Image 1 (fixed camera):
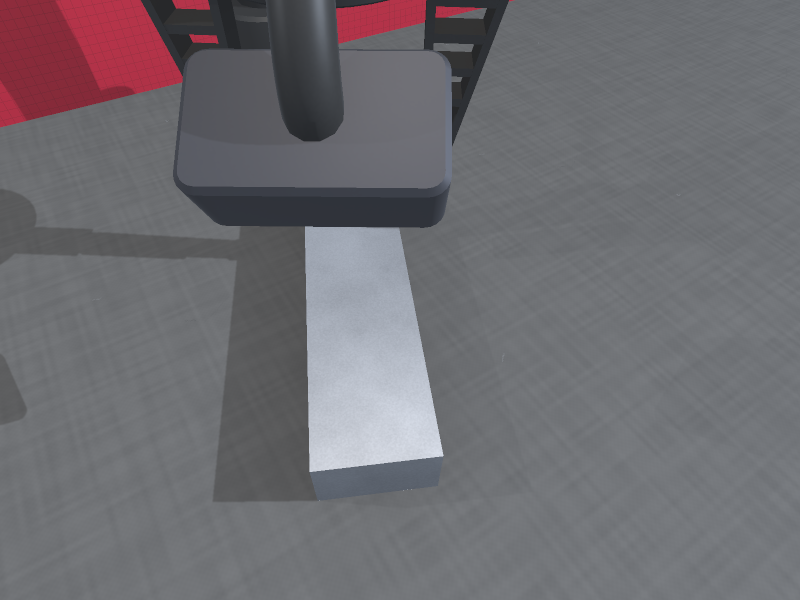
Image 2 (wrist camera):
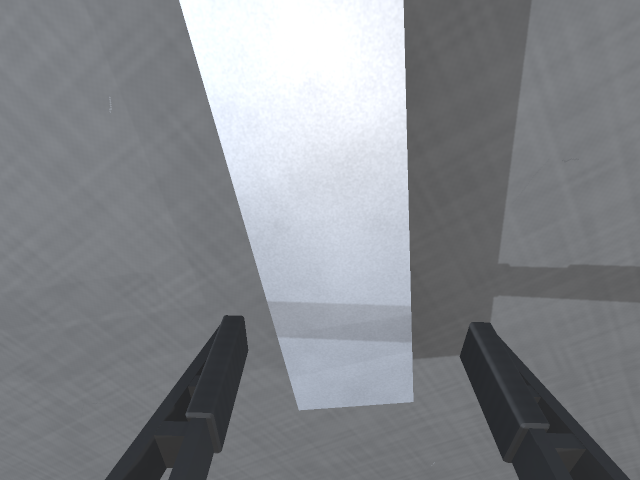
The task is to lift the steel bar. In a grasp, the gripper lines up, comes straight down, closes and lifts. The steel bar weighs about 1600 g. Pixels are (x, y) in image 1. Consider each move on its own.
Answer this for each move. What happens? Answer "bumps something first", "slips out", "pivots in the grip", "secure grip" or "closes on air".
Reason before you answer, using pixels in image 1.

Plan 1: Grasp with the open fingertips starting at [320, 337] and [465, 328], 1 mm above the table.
Way in: a finger hits the steel bar at [312, 315].
Answer: bumps something first

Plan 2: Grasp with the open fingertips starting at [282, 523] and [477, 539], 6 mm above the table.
Way in: clear.
Between the pads: nothing. They close 4 mm to the side of it.
Answer: closes on air
